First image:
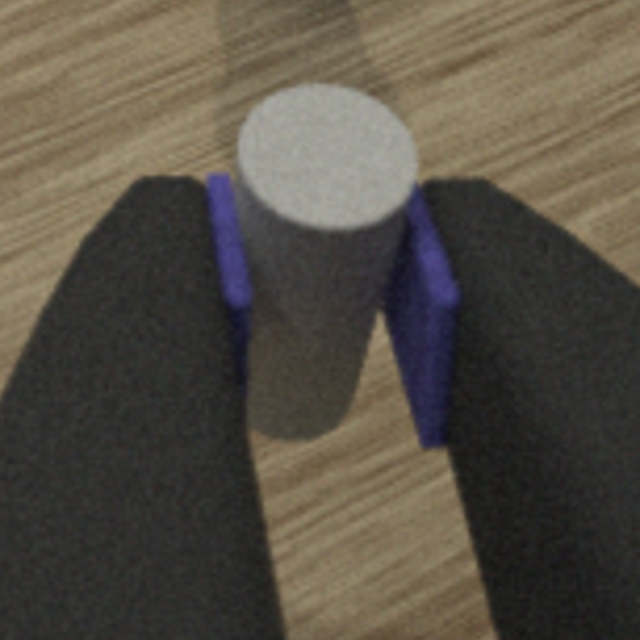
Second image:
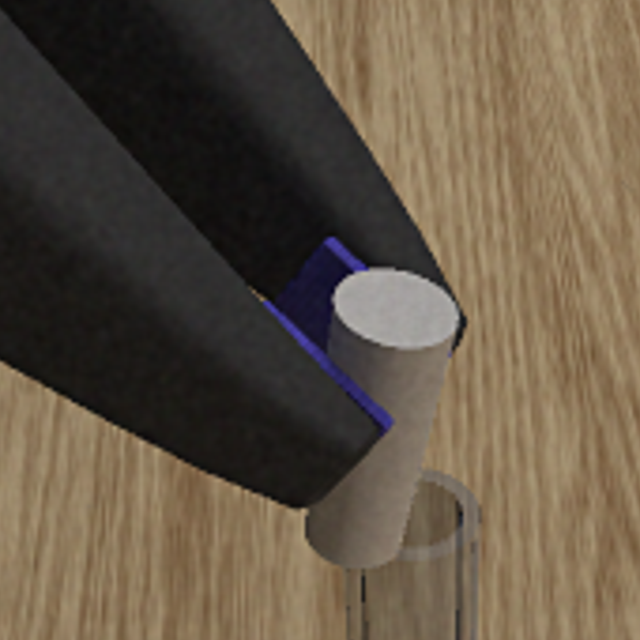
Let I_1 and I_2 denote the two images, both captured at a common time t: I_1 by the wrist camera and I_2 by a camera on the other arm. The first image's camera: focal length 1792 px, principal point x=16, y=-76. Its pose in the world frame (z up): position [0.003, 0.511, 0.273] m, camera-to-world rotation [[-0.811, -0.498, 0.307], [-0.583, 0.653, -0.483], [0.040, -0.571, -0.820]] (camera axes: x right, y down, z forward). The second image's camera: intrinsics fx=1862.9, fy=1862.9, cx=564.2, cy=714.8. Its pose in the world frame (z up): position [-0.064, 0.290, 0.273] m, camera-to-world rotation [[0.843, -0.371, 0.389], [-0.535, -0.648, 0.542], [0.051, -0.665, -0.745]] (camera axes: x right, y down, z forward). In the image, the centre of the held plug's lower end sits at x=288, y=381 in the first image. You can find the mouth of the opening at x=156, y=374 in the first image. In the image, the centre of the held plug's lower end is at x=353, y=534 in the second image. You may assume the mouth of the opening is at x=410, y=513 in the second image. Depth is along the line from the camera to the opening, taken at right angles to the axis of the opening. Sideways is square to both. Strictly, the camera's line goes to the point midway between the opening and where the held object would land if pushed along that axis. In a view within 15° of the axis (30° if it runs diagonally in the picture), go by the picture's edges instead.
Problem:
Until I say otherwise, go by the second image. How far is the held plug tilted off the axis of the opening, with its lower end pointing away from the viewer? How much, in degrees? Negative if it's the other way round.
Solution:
+1

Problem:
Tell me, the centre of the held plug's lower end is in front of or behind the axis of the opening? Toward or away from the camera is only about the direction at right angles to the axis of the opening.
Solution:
In front

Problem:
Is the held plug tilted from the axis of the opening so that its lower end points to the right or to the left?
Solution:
Left

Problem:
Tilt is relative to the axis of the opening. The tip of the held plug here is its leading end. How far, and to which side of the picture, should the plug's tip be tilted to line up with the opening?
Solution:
10° to the right
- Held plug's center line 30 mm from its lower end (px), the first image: x=320, y=190
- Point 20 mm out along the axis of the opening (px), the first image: x=180, y=289
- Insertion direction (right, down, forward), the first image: [-0.04, 0.57, 0.82]
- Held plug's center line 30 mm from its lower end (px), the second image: x=389, y=343
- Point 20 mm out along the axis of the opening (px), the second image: x=408, y=390
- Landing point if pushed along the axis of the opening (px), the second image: x=354, y=563
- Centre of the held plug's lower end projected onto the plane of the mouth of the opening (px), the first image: x=279, y=401

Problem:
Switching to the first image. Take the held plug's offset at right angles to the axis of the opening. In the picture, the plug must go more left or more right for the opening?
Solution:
More left

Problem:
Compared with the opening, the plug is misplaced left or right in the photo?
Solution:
Right

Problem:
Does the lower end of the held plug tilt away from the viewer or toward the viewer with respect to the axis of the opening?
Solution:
Toward

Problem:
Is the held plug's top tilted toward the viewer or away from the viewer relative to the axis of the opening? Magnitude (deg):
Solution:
Away, 7°

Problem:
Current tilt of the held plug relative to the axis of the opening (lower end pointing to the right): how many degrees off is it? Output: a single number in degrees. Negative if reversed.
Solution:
+7

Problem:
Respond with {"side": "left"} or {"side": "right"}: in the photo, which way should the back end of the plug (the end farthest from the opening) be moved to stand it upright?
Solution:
{"side": "right"}
